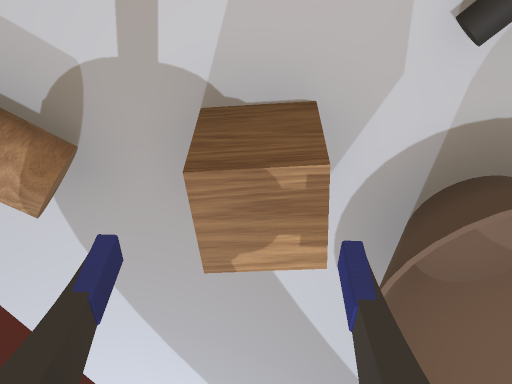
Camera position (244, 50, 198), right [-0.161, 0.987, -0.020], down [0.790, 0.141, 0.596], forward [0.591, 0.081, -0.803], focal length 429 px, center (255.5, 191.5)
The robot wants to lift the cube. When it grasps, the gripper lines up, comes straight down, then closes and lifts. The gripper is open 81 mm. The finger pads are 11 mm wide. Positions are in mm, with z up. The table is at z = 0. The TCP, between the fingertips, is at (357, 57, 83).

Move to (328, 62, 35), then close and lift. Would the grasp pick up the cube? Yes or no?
No

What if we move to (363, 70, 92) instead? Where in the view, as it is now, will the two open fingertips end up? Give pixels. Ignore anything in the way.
(150, 280) and (372, 286)

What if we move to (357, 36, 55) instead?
(88, 194) and (281, 199)
